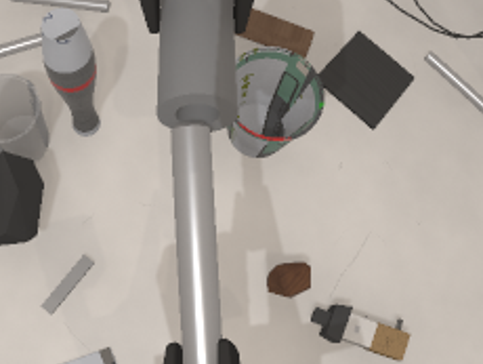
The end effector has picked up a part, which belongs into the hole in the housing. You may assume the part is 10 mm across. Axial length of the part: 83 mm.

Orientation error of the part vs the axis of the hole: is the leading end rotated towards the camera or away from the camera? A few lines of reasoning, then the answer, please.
If it were straight, the part would be seen about 62° from end-on
It's seen about 79° from end-on
Its back end leans 79 - 62 = 17° away from the camera, so its leading end points towards the camera
Final answer: towards
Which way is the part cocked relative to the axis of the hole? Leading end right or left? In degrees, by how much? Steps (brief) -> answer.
Leading end at x=190, y=125
50 mm back along its center line: x=201, y=326
If it were straight, that would be at x=190, y=327
The difference has a component of 10.4 px right
At about 4.28 px/mm, that's 10.4 / 4.28 = 2.4 mm
Its back end leans asin(2.4 / 50) = 3° that way, so its leading end points left
Final answer: left, 3°
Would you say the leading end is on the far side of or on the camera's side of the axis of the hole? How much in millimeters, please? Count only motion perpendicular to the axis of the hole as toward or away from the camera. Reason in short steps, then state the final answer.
Leading end at x=190, y=125, hole at x=197, y=114
Gap along the axis ≈ 1.3 mm
Pushed straight in, it lands at x=190, y=121
Its miss has a component of 6.5 px away from the camera
Scale that way ≈ 1.91 px/mm
Offset = 6.5 / 1.91 = 3.4 mm
Final answer: far side, 3.4 mm
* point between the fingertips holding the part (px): x=202, y=344
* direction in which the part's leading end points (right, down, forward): [-0.06, -0.98, 0.17]
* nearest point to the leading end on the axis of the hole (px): x=197, y=119
